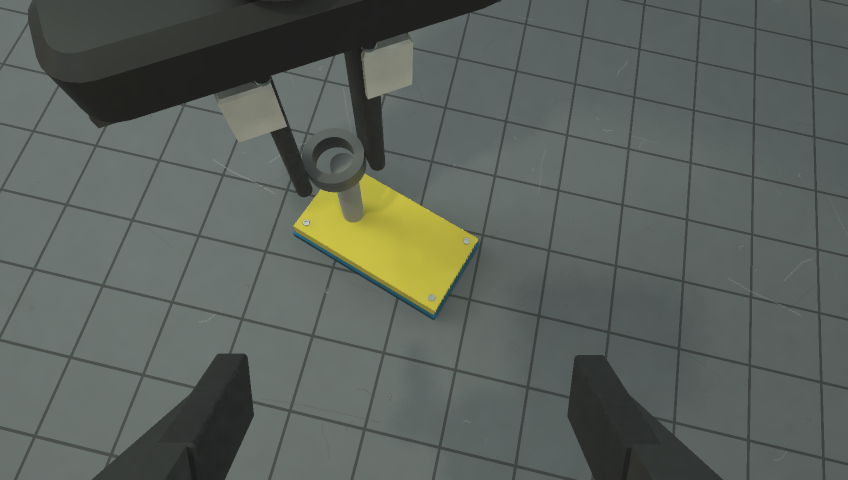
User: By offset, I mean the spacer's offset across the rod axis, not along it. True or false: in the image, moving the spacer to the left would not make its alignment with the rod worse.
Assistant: False
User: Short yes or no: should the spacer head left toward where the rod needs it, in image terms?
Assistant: No
